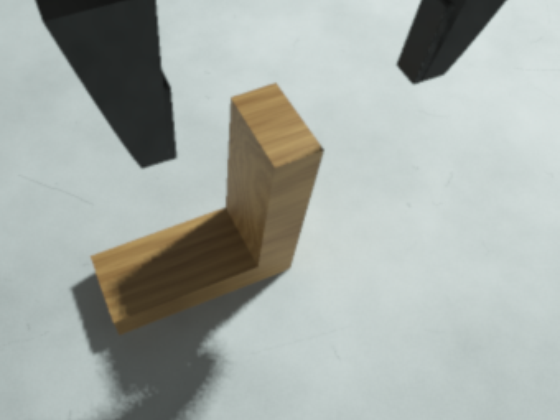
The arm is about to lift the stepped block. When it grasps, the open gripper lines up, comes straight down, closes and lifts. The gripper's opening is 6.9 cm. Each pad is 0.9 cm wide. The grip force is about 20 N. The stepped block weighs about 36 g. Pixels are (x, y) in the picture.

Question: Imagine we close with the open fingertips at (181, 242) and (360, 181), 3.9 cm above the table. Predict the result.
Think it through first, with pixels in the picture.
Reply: Way in: clear.
The fingers overlap it by 3.5 cm from their tips.
Width at the pads: 1.5 cm
Once gripped, the pads press on it head-on.
Weight: about 36 g
Center of mass: (226, 225), 1.7 cm horizontally from the middle of where it's gripped
The pads can hold that.
Answer: It's held firmly, and lifts cleanly.
